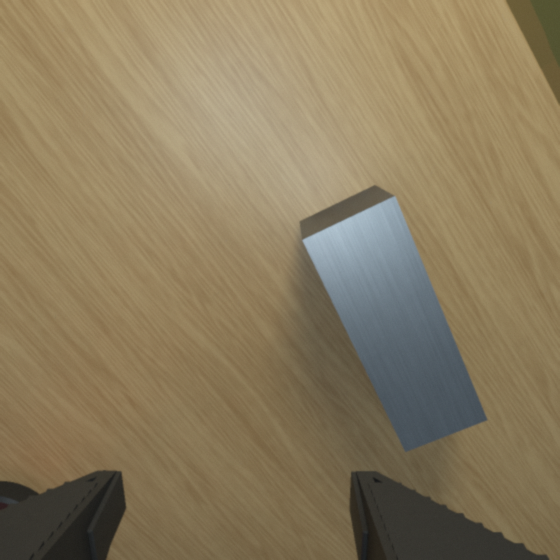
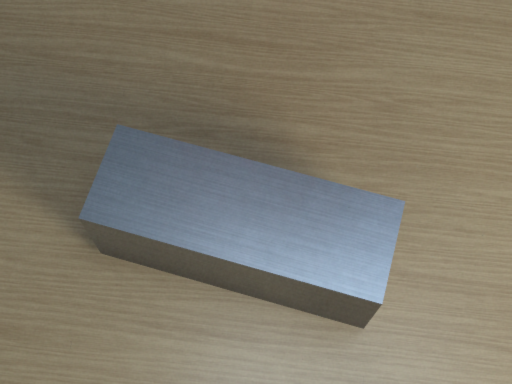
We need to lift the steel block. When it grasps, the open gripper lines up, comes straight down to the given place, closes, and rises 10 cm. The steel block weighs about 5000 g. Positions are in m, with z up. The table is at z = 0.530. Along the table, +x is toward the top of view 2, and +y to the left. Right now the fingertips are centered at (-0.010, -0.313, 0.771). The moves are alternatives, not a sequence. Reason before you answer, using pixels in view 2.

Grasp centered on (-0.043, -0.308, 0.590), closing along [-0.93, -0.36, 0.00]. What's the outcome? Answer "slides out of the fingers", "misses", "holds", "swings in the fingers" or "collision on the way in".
Open fingertips: (368, 161) and (411, 249)
Their height above the table: 0.060 m
Way in: clear.
The fingers overlap it by 0.004 m from their tips.
They meet a corner or a slope.
That's too steep for friction to hold.
Answer: slides out of the fingers

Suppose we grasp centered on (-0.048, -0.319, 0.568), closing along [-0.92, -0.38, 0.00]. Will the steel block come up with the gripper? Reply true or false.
Open fingertips: (381, 184) and (425, 269)
Their height above the table: 0.038 m
Way in: clear.
The fingers overlap it by 0.026 m from their tips.
They meet a corner or a slope.
That's too steep for friction to hold.
Answer: false
